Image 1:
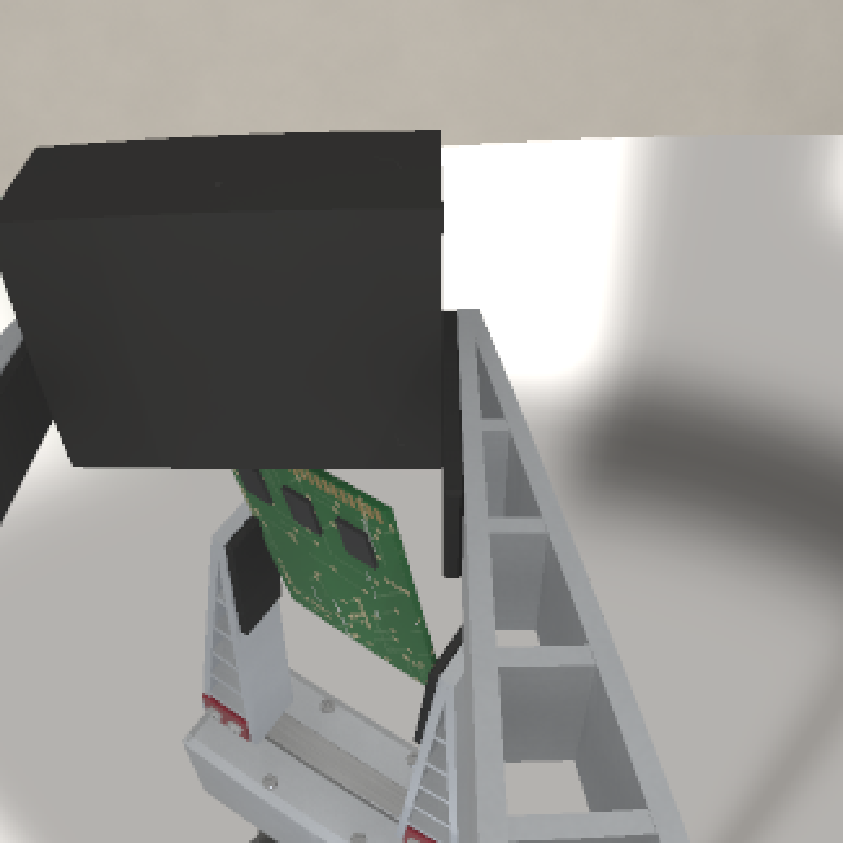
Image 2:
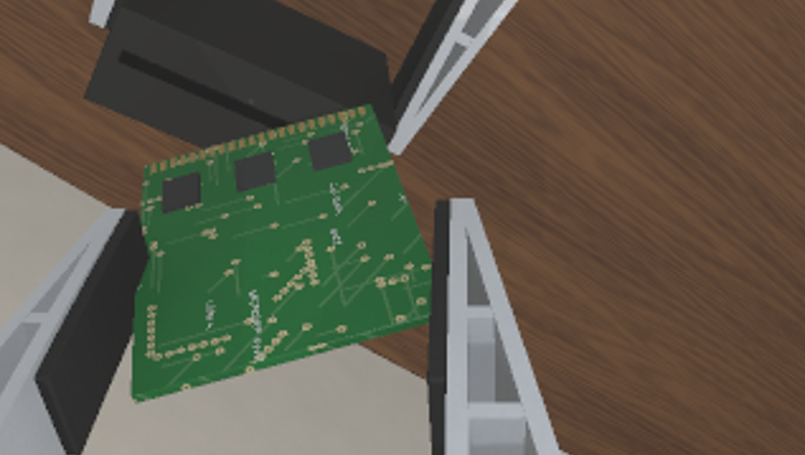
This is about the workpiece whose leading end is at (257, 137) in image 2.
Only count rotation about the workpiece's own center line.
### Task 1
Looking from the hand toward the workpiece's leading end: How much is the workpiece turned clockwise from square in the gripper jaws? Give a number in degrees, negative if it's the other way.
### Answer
-7
